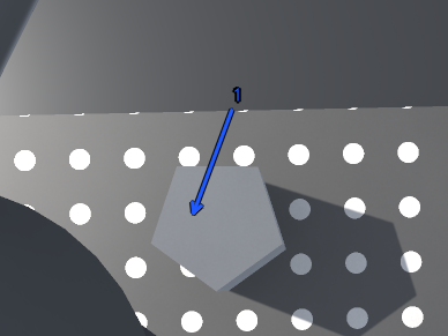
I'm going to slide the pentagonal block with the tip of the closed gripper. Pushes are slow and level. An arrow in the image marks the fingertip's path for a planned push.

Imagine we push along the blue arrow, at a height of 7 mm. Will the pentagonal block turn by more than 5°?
Yes.
